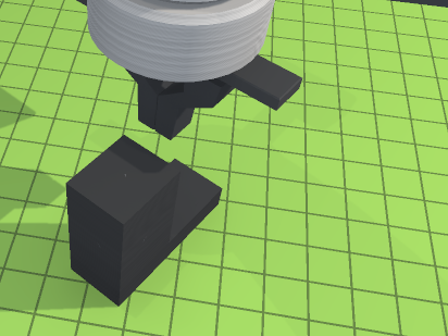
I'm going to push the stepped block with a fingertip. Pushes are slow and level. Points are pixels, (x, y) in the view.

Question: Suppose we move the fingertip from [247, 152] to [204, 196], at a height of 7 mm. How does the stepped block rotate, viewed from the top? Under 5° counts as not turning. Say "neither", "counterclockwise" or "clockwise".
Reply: neither
